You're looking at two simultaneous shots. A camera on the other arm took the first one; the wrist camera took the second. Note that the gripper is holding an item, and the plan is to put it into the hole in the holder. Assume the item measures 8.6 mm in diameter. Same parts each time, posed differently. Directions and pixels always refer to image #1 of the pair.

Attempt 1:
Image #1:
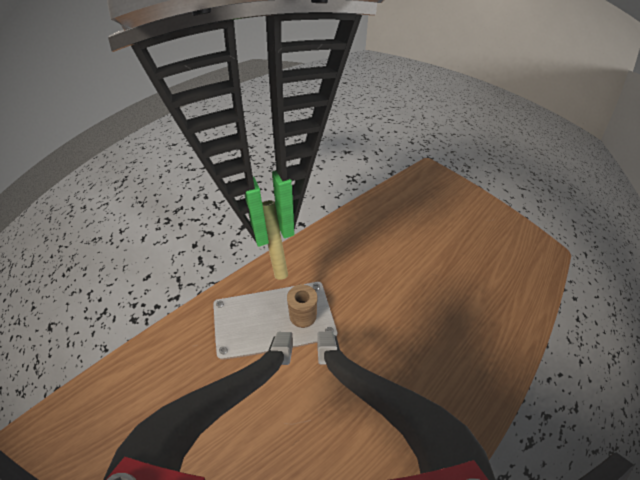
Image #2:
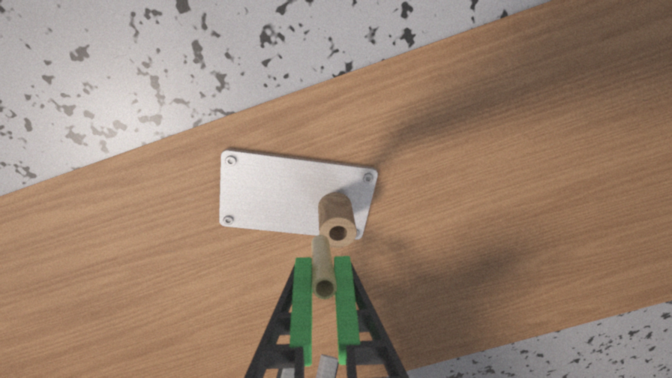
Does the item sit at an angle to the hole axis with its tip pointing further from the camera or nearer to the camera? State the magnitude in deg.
Nearer, 18 deg

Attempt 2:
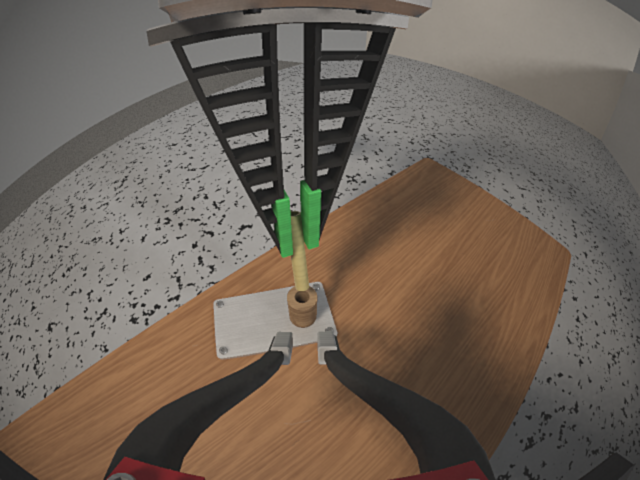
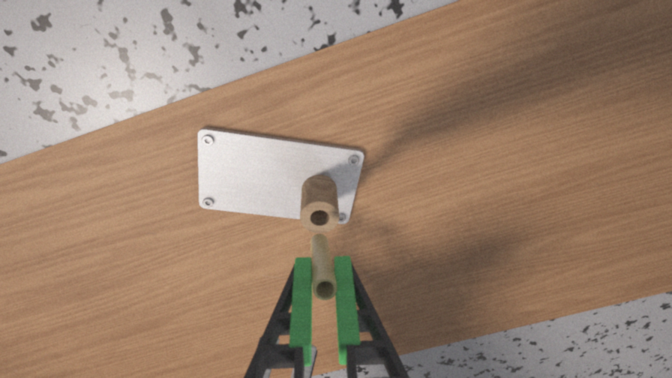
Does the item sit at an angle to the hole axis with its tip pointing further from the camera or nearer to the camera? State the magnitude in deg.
Nearer, 20 deg
